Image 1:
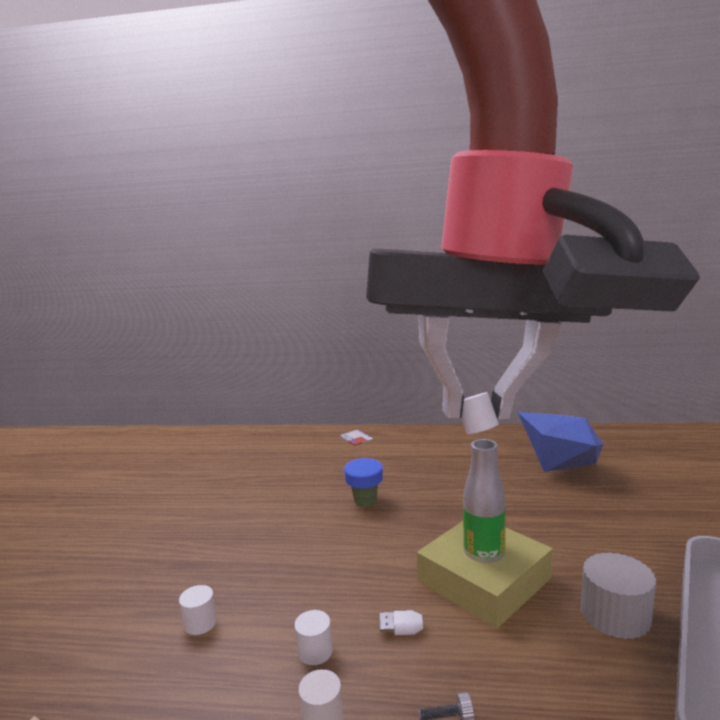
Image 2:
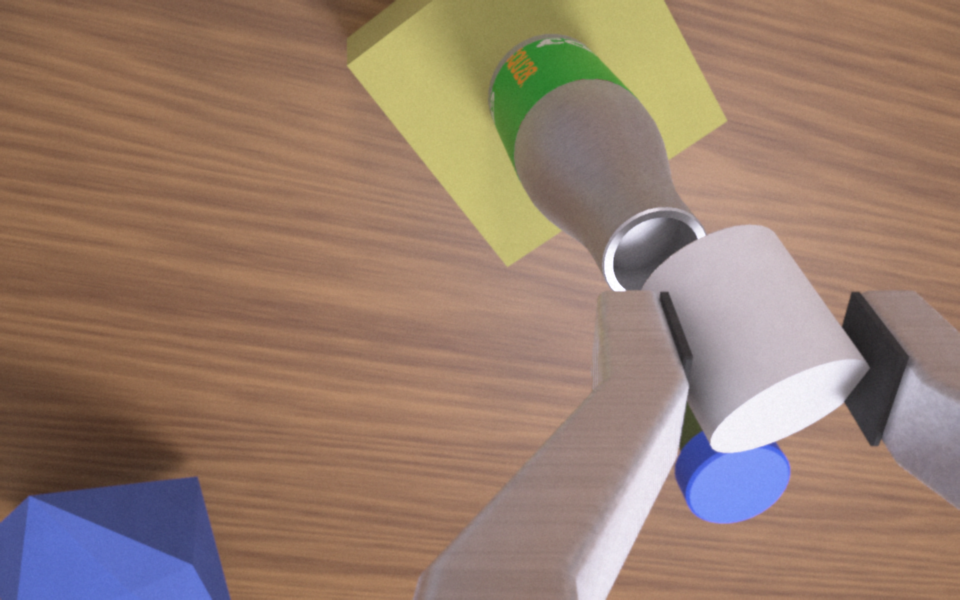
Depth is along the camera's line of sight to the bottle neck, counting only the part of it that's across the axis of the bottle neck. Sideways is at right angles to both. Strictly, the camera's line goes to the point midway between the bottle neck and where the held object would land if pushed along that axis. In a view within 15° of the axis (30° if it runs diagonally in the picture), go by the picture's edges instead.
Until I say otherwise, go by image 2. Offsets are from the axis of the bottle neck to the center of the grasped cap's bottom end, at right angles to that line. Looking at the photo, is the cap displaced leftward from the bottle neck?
No
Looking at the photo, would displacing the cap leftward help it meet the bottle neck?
Yes
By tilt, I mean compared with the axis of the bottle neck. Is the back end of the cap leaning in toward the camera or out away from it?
away
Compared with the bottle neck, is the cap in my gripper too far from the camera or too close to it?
It's too close to the camera.
